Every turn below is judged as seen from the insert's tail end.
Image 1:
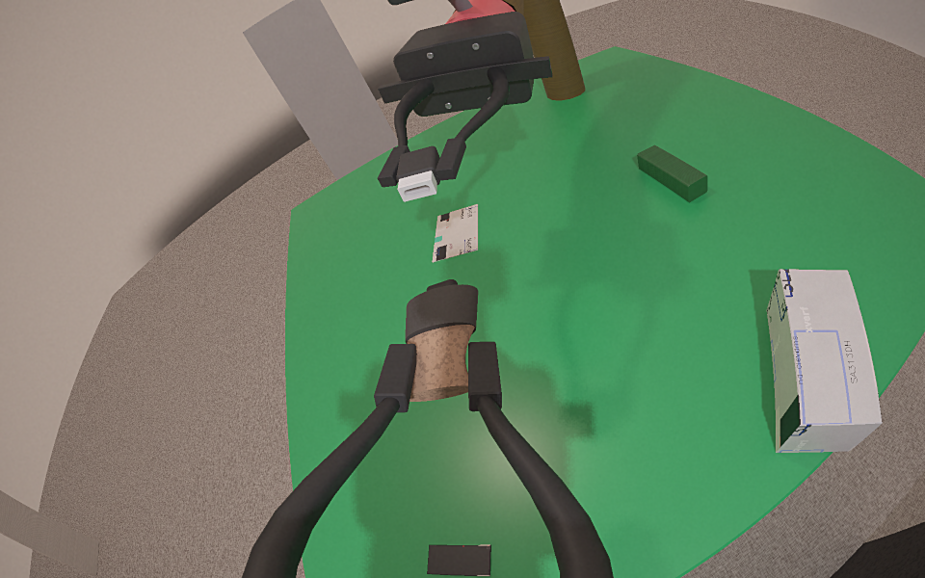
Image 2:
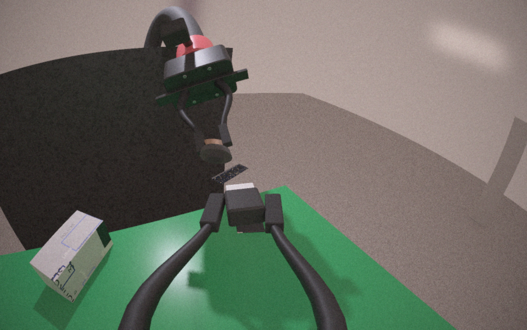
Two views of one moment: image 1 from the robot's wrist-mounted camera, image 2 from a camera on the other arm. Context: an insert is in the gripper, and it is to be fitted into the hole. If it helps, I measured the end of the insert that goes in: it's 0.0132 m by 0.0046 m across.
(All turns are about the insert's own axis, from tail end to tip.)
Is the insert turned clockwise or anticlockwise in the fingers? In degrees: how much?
anticlockwise, 25.7 degrees
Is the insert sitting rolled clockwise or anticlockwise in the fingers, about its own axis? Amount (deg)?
anticlockwise, 25.7 degrees
